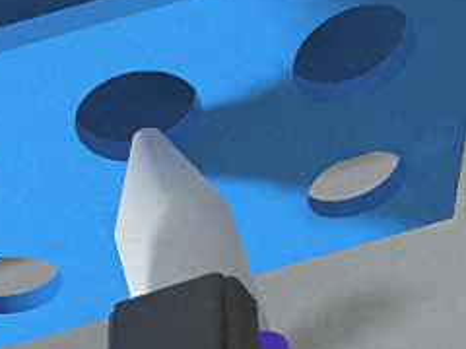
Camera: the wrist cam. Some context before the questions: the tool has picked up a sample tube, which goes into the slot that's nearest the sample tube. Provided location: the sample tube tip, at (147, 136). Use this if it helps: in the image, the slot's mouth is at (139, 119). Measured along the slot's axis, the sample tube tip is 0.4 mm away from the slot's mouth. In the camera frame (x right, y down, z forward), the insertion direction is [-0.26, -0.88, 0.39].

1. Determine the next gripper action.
Swing the sample tube's back end 5° toward the camera, pivoting on its tip. Move the sample tube 3.9 mm toward the camera. Then guide it straight in.
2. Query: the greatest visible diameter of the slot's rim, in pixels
129 px
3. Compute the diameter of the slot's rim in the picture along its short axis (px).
89 px
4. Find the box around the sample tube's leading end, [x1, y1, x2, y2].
[133, 127, 160, 145]
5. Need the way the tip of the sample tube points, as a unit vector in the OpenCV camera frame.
[-0.29, -0.91, 0.31]
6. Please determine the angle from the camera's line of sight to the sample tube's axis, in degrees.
55°
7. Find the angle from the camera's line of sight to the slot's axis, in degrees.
49°
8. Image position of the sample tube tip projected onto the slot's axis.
(140, 120)
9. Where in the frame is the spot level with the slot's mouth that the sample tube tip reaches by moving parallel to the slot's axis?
(146, 134)
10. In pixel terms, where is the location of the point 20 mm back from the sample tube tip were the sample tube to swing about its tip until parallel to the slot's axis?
(174, 241)
